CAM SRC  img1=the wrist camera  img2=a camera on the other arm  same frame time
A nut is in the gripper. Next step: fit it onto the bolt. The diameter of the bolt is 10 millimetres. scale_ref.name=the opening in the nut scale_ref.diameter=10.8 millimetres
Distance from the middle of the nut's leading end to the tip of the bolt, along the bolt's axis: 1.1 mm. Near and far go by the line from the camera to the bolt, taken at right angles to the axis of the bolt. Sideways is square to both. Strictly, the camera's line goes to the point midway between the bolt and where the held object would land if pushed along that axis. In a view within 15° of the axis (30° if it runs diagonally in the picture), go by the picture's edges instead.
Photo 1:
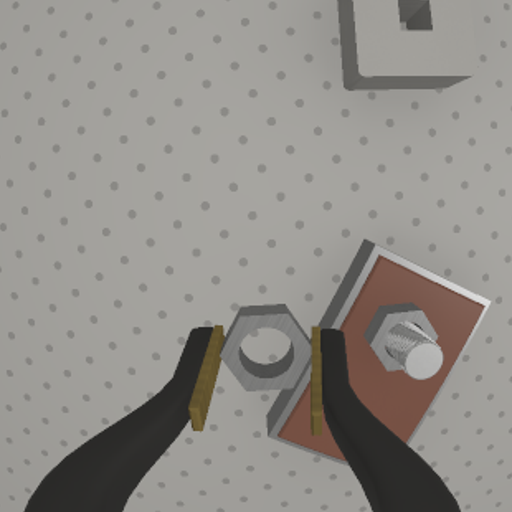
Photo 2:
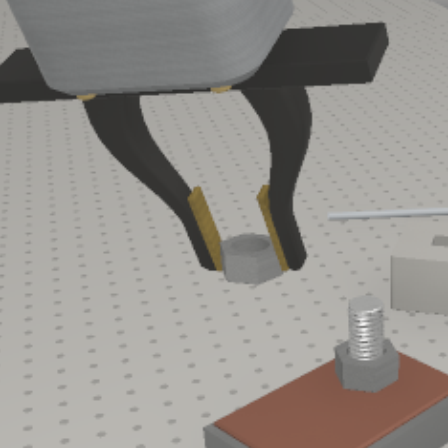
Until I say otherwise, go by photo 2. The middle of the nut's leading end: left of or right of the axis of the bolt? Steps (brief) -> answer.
Leading end at (252, 272), bolt at (365, 303)
Gap along the axis ≈ 1.1 mm
Pushed straight on, it lands at (252, 275)
Its miss has a component of 111.5 px left
Scale that way ≈ 3.61 px/mm
Offset = 111.5 / 3.61 = 30.9 mm
Final answer: Left

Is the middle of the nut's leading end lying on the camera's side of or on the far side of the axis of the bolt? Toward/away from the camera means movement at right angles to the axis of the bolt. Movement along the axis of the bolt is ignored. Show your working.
Photo 2: leading end at (252, 272), bolt at (365, 303)
Photo 1: leading end at (265, 340), bolt at (424, 361)
Let g be the gap along the axis, d the offset away from photo 2's camera, and s the offset to the right in photo 2
s ≈ -30.9 mm
In photo 2 it looks 9.3 mm out along the axis: 0.88 g + 0.47 d + 0.03 s = 9.3
In photo 1 it looks -25.4 mm out along the axis: 0.5 g - 0.81 d + 0.31 s = -25.4
Solving: g = 0.9 mm, d = 20.1 mm
Final answer: Far side

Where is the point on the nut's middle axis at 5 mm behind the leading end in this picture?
(251, 256)

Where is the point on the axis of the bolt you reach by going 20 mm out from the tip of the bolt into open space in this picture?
(364, 235)

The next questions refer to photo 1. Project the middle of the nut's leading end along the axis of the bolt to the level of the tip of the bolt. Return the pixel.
(265, 338)
